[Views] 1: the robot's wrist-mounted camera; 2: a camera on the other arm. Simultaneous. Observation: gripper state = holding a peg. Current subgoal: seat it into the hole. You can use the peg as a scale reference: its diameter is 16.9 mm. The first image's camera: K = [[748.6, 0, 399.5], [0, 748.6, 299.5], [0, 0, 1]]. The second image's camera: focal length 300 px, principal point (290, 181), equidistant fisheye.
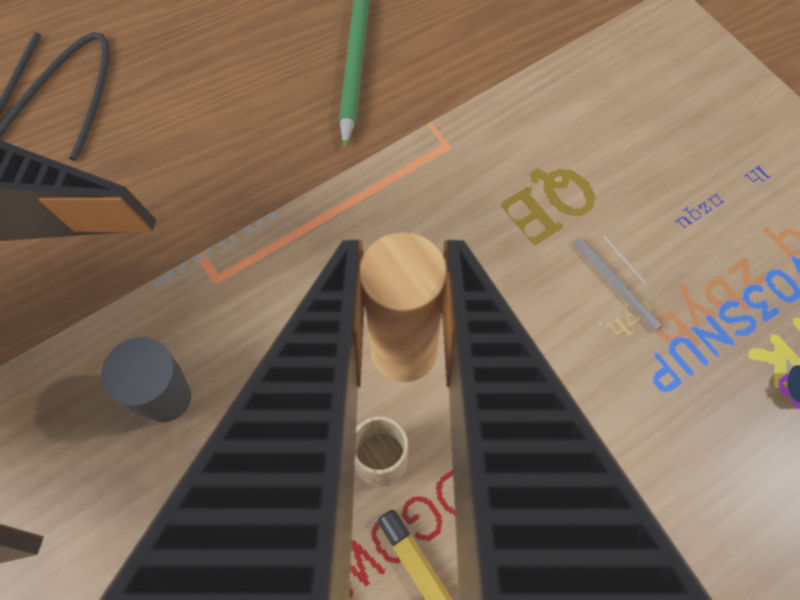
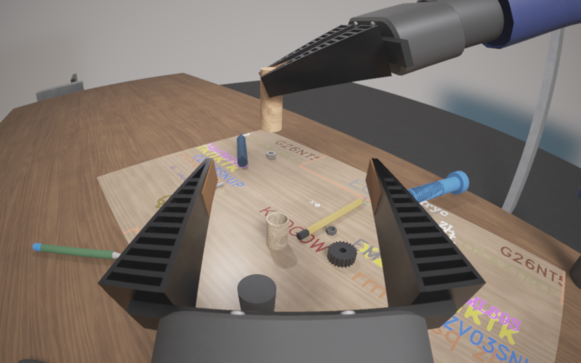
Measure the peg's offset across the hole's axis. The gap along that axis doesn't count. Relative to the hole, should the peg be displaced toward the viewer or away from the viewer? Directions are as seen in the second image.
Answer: Toward the viewer
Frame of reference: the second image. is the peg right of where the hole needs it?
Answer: no
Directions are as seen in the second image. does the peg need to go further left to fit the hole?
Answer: no
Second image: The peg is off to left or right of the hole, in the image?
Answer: Left
